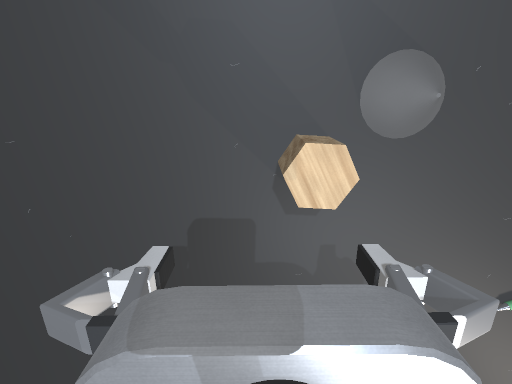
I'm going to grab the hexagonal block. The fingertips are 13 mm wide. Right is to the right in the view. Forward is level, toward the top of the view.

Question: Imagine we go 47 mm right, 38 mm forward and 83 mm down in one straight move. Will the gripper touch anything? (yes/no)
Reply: yes
